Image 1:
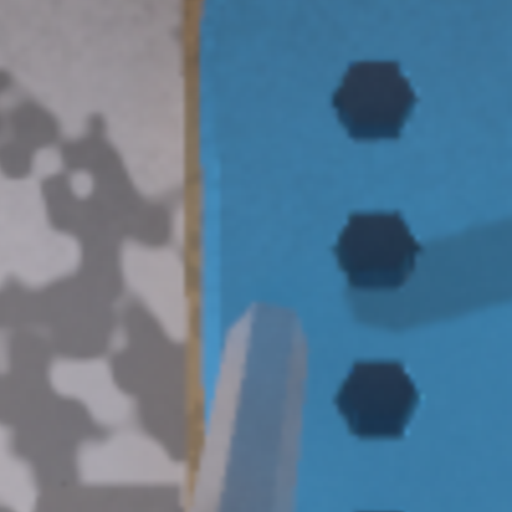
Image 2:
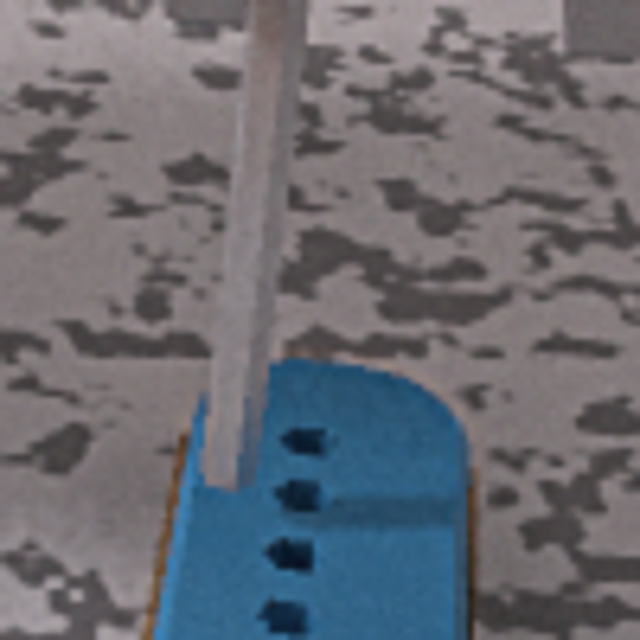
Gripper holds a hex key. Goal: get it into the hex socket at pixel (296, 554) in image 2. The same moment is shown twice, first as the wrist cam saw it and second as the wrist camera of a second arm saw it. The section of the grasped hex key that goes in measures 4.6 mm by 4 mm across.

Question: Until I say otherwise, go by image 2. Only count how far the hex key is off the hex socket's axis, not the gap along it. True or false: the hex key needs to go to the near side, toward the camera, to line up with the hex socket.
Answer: True
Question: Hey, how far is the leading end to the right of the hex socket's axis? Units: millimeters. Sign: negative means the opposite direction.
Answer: -6.0
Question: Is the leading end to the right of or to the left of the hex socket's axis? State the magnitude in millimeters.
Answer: 6.0 mm left
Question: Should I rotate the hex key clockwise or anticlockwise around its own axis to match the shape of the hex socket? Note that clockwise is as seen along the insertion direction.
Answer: Anticlockwise
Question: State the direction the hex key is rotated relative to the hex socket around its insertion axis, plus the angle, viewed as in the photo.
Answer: clockwise, 13°
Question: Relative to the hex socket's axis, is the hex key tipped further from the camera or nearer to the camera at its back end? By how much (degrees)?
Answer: 0°
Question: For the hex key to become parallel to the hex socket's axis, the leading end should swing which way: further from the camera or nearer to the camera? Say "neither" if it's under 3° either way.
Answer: neither
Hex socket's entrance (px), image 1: [378, 400]
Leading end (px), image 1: [268, 339]
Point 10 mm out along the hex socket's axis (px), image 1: [376, 444]
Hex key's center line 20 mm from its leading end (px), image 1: [255, 425]
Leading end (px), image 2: [227, 478]
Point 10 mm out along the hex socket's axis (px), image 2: [307, 448]
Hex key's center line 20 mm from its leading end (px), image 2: [251, 261]
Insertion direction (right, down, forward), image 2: [-0.01, 0.88, 0.48]
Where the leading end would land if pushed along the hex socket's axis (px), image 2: [224, 514]
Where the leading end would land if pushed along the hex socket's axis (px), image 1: [271, 326]
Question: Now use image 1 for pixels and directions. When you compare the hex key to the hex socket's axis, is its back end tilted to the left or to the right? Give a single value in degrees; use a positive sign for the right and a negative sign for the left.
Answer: 1
